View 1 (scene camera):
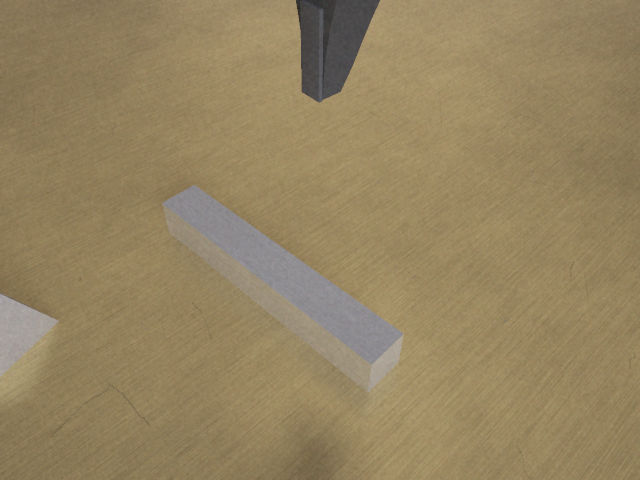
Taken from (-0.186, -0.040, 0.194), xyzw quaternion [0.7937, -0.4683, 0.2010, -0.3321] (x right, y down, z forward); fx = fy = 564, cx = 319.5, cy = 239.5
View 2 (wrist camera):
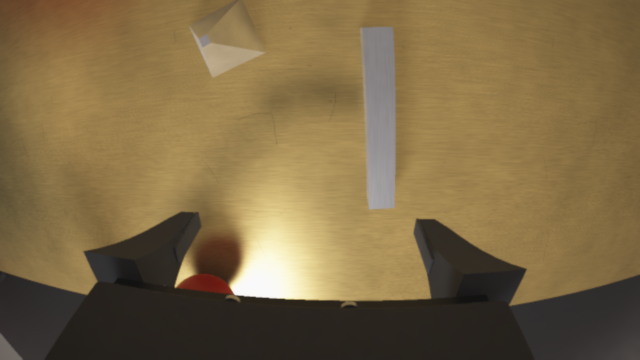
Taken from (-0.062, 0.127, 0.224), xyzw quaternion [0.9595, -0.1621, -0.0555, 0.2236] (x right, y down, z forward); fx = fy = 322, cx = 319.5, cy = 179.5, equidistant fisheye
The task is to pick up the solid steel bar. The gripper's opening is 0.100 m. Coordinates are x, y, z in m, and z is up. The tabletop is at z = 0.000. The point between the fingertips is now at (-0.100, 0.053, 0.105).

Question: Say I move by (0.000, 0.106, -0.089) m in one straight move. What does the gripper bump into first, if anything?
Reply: Nothing

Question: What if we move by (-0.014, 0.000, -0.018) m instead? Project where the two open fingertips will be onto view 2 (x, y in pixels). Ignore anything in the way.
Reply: (190, 207) and (379, 214)

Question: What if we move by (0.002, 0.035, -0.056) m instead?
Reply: (210, 117) and (383, 119)

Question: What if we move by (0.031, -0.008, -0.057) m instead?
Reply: (281, 164) and (443, 169)

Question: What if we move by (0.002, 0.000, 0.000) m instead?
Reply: (204, 217) and (419, 224)

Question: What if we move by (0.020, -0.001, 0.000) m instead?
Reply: (236, 210) and (454, 215)

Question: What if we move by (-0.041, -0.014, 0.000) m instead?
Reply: (156, 257) and (339, 270)

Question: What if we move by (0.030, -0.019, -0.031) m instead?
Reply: (281, 203) and (458, 206)
